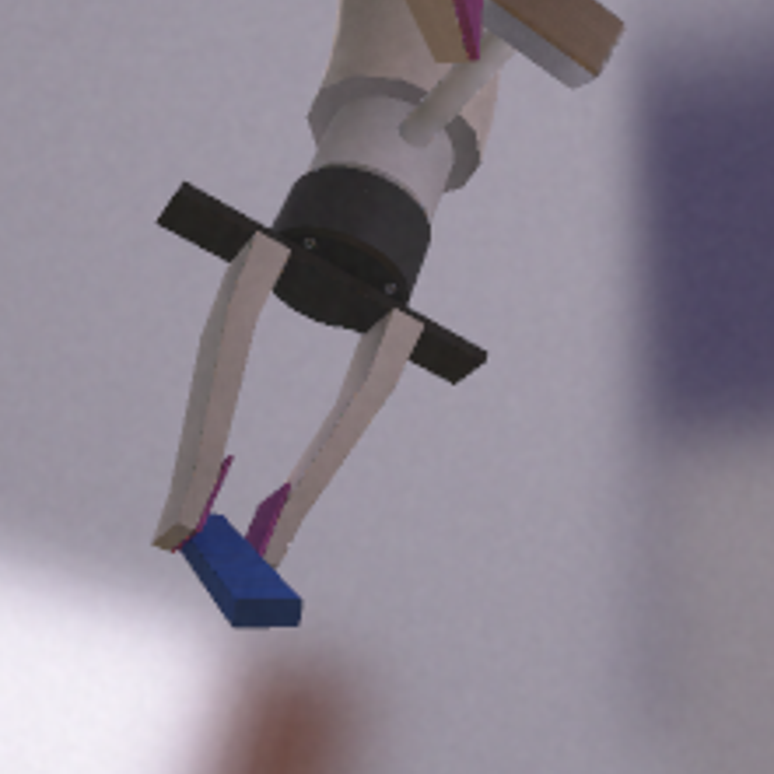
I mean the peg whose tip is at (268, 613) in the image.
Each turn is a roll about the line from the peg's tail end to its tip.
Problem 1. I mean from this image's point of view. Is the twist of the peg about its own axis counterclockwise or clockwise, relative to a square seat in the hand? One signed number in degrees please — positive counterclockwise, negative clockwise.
20
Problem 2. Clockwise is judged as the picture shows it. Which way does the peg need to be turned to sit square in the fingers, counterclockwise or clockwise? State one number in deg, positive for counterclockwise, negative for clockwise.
-20
